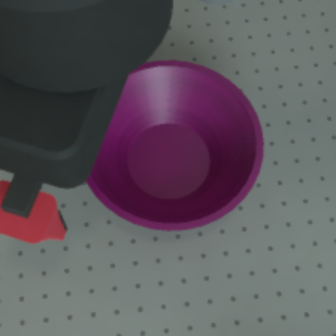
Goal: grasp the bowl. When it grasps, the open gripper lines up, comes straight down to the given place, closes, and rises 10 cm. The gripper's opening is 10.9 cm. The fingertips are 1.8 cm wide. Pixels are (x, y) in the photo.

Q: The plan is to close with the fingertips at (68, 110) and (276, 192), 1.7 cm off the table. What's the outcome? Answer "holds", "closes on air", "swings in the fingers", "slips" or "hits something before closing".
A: holds
